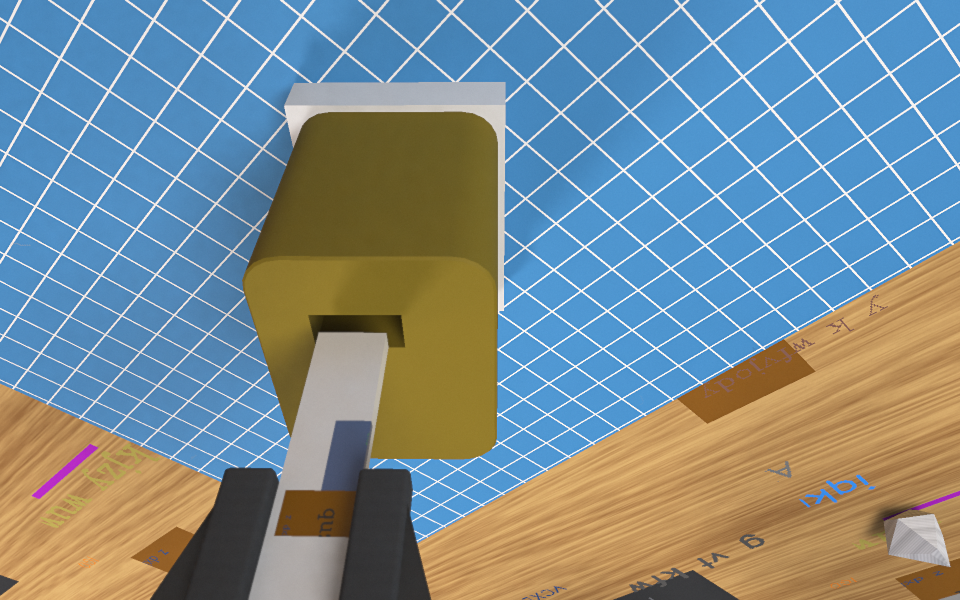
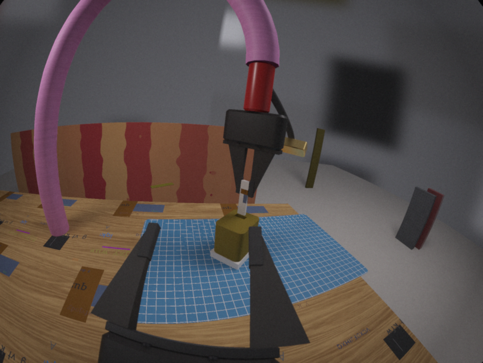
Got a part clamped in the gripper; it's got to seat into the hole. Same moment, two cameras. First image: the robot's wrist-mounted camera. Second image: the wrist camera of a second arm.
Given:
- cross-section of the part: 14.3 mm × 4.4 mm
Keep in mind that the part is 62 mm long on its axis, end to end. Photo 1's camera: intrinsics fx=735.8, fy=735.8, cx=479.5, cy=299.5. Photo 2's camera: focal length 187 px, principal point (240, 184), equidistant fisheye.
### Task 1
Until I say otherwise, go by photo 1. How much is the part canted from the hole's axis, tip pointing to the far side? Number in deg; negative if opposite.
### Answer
-0.3

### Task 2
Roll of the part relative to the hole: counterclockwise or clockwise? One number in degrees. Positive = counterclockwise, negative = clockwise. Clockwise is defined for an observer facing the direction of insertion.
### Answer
0.0

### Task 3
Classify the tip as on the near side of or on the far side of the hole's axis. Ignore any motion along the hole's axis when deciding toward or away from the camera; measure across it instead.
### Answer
near side

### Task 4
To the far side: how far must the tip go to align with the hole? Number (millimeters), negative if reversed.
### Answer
1.8
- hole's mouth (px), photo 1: (357, 331)
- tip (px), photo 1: (354, 336)
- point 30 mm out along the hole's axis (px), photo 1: (334, 445)
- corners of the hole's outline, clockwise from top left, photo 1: (308, 314), (401, 315), (405, 347), (315, 347)
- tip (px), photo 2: (241, 214)
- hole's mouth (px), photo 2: (240, 216)
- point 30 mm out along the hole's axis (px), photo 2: (242, 200)
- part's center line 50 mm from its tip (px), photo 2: (244, 187)
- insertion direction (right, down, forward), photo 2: [-0.12, 0.94, 0.33]
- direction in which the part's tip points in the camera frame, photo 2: [-0.12, 0.94, 0.33]
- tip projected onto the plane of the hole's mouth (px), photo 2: (241, 216)
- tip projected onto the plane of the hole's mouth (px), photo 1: (356, 325)
